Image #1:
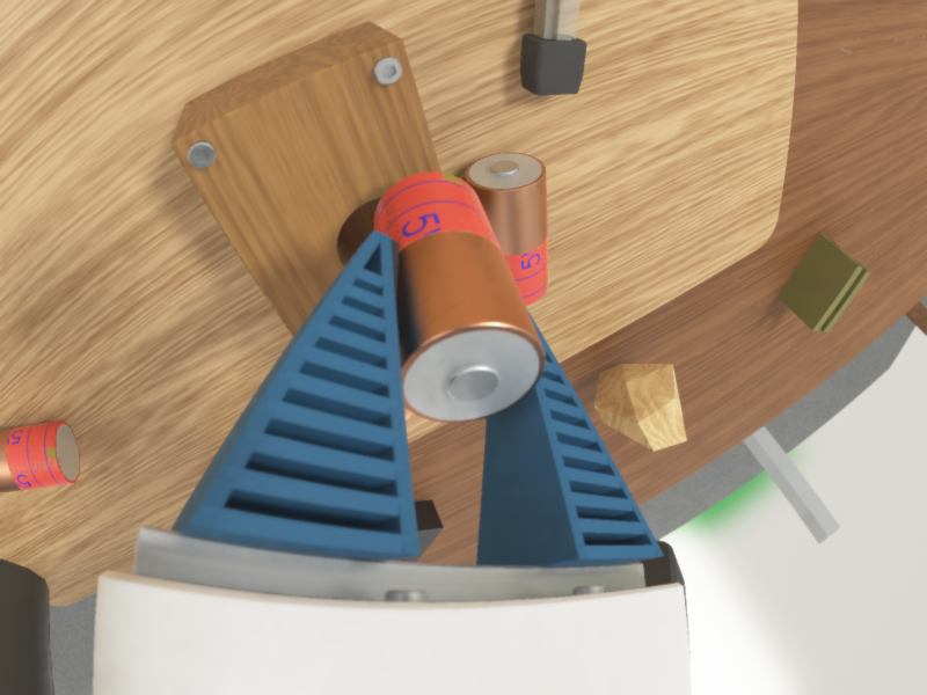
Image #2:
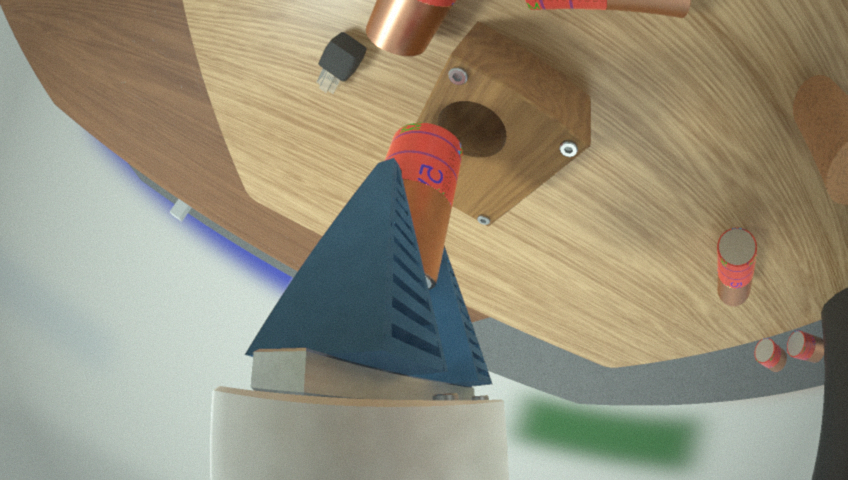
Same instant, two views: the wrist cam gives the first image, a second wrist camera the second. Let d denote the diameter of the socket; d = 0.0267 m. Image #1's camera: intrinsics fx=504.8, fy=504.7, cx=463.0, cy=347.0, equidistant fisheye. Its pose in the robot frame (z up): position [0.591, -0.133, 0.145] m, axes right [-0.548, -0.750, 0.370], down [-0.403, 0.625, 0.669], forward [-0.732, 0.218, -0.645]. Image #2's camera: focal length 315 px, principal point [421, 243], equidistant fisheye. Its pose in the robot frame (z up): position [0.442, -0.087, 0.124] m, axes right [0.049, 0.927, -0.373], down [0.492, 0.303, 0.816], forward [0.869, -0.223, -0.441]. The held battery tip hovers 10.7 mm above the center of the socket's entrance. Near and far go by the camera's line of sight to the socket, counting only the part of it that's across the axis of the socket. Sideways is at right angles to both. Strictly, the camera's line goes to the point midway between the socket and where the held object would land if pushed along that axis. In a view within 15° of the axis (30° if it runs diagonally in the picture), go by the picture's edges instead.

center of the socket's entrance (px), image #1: [386, 240]
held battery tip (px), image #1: [428, 218]
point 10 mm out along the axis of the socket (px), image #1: [396, 261]
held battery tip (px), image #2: [427, 147]
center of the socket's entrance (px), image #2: [471, 130]
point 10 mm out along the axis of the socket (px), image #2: [463, 147]
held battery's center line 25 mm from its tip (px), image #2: [411, 204]
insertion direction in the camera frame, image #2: [0.37, -0.82, 0.44]
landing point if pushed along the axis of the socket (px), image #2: [437, 130]
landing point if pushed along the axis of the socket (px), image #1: [414, 199]
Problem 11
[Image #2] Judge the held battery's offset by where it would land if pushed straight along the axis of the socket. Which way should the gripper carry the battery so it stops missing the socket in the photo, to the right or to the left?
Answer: It should carry it to the right.
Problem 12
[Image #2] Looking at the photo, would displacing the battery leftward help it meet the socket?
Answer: No
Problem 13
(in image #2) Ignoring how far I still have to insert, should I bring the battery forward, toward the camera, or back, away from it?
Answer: I should bring it forward.
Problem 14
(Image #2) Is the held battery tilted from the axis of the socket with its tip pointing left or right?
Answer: left
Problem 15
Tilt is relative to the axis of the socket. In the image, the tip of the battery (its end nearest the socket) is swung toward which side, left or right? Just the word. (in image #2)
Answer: left
